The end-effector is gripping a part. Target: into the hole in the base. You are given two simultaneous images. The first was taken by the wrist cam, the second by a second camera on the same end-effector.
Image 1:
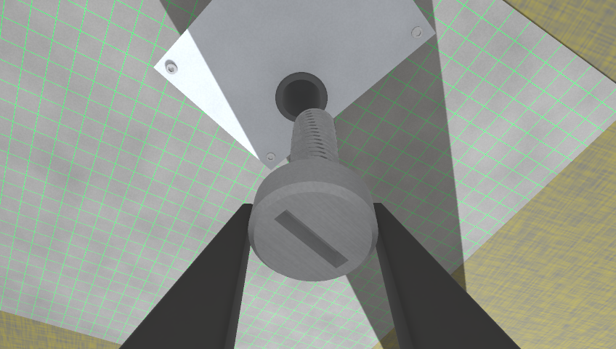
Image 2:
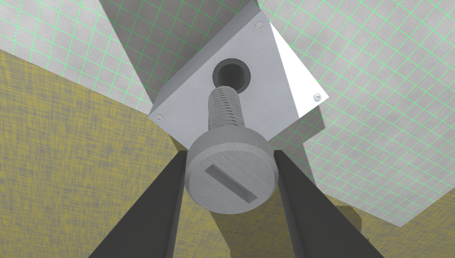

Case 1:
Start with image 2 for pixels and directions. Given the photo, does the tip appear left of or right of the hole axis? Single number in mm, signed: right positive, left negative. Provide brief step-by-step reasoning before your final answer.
Tip at (223, 99), hole at (231, 77)
Gap along the axis ≈ 29.6 mm
Pushed straight in, it lands at (223, 78)
Its miss has a component of 8.0 px left
Scale that way ≈ 1.66 px/mm
Offset = 8.0 / 1.66 = 4.8 mm
Answer: -4.8
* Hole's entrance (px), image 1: (301, 99)
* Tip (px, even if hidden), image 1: (314, 127)
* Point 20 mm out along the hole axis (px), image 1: (301, 117)
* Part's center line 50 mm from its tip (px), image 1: (313, 209)
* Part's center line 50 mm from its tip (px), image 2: (229, 161)
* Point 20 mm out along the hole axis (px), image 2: (232, 91)
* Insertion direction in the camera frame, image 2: [-0.02, -0.53, 0.85]
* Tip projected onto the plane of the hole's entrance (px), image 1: (312, 98)
